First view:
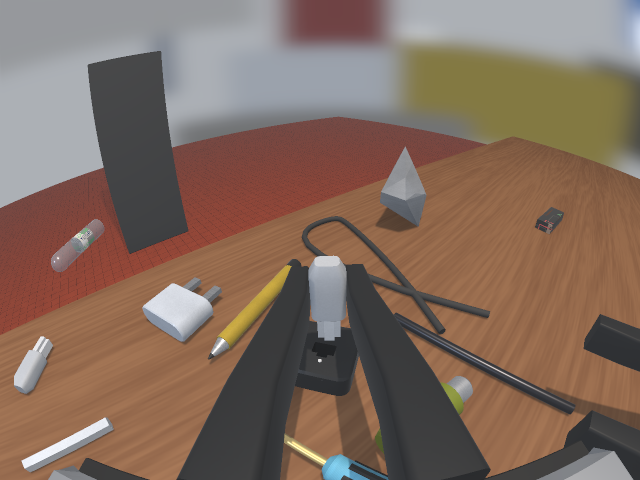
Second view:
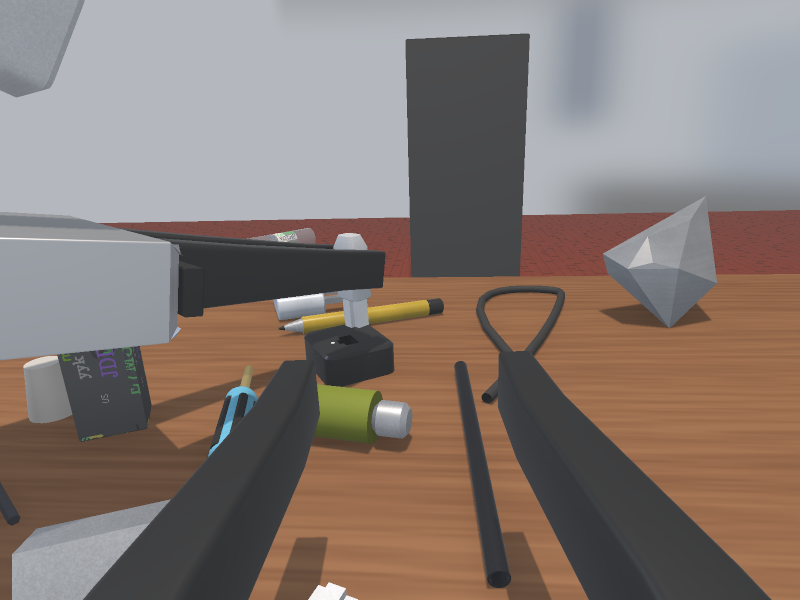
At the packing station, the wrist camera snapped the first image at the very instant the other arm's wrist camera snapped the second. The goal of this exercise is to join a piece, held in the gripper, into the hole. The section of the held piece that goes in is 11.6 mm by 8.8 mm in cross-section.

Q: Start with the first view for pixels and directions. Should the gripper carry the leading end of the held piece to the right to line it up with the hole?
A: no
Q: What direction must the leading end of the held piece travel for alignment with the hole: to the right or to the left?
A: left
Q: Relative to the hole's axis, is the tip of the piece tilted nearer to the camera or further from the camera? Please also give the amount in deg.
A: 1.1° further
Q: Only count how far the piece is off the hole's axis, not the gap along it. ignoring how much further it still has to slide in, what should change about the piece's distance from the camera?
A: make it closer
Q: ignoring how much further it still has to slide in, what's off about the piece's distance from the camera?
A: it's too far
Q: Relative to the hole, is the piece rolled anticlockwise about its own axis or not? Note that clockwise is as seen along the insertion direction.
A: yes
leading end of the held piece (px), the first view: (329, 332)
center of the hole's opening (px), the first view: (324, 348)
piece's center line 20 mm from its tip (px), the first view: (328, 306)
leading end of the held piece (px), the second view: (356, 324)
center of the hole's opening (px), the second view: (348, 340)
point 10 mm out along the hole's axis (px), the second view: (347, 322)
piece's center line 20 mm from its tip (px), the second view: (353, 287)
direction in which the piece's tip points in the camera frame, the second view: [0.06, 0.95, 0.31]
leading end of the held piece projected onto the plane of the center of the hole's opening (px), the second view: (357, 339)
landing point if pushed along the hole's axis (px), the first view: (329, 343)
